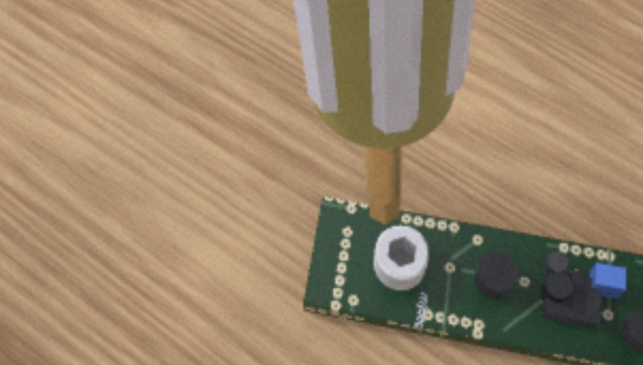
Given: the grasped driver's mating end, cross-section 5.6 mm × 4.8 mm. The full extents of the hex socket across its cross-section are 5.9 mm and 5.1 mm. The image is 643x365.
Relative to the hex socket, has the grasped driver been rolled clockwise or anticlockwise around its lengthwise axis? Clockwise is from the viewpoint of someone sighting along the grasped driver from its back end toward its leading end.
Anticlockwise
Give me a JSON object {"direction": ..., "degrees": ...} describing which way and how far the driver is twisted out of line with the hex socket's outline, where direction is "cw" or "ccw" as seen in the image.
{"direction": "ccw", "degrees": 11}
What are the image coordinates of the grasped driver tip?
(384, 208)
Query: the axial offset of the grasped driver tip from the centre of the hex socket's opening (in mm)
30 mm
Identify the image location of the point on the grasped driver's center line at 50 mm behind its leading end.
(381, 68)
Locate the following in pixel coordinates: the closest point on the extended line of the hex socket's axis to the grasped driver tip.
(413, 195)
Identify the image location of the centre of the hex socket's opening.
(402, 251)
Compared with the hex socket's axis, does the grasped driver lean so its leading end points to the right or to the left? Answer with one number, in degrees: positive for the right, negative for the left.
3
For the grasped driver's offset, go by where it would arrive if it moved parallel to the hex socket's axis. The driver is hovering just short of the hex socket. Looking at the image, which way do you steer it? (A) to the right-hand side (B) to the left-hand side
A
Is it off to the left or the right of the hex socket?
left
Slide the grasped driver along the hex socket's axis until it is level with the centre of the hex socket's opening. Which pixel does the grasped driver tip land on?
(376, 262)
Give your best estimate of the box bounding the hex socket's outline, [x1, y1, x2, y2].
[387, 236, 416, 266]
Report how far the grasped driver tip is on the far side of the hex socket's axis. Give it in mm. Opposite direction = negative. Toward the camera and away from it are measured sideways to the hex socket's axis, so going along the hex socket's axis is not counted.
-3
